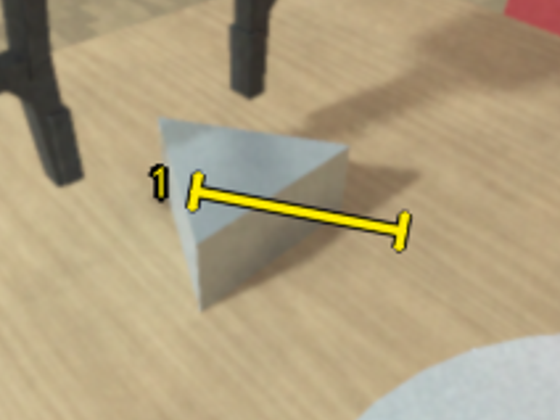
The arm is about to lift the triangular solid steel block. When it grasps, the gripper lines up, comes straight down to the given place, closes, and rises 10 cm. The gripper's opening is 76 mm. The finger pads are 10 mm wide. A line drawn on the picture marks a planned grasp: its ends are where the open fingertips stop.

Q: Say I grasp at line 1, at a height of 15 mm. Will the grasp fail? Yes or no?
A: Yes
